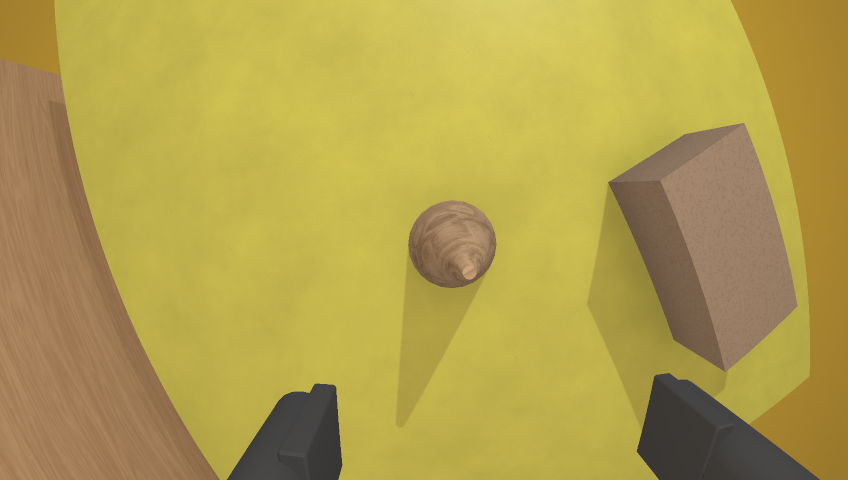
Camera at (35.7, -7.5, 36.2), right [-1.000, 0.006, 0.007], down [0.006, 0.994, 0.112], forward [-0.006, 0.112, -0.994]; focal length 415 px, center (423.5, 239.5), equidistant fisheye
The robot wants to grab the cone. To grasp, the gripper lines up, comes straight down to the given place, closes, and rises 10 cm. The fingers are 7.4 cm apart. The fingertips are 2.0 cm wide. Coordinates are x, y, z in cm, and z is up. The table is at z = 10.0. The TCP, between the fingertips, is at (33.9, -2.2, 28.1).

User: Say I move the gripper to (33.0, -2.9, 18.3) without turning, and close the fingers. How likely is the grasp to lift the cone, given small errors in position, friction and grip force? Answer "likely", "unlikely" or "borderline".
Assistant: borderline
